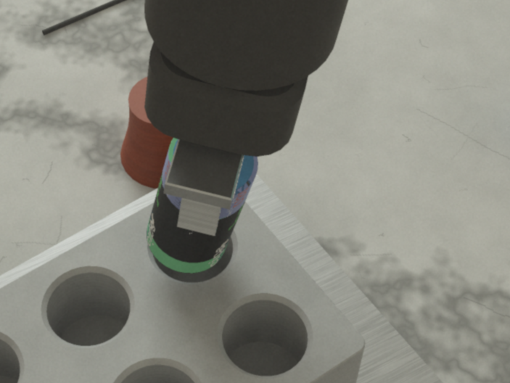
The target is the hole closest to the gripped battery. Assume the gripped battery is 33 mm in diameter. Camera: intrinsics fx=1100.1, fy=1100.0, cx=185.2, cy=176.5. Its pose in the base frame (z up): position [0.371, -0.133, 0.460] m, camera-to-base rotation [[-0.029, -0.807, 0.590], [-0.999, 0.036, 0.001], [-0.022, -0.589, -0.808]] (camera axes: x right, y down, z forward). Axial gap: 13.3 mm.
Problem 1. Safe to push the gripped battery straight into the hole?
Not yet. Swing the gripped battery's top 10.4 deg left and 5.0 deg farther from the camera, pivoting on its tip. Shift the gripped battery 2 mm right and 5 mm farther from the camera. Then guide it straight in.
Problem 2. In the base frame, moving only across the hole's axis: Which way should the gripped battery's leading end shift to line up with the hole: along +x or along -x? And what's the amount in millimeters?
+x, 5 mm
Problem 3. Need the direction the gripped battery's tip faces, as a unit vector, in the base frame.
[0.09, 0.18, -0.98]
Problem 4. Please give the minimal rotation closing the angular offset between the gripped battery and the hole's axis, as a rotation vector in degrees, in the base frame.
[-10, 5, 0]
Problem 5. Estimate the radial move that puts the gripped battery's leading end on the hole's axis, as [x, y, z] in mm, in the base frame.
[4.5, -2.5, 0.0]
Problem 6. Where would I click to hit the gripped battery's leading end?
[186, 237]
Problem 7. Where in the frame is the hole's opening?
[192, 245]
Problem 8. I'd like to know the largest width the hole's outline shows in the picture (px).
81 px
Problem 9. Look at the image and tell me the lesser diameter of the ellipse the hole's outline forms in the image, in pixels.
68 px
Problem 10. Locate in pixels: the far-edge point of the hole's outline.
[191, 211]
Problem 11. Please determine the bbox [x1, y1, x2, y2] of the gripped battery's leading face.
[146, 202, 225, 273]
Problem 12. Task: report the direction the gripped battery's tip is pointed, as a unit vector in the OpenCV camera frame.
[-0.16, 0.51, 0.84]
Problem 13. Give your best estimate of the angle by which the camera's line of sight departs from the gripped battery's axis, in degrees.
29.7 deg
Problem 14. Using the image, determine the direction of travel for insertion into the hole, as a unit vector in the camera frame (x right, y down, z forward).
[0.02, 0.59, 0.81]
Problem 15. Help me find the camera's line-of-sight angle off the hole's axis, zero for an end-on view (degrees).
32.6 deg
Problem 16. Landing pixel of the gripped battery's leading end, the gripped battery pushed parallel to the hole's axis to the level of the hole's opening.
[187, 254]
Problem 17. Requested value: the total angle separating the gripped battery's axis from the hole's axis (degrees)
11.5 deg
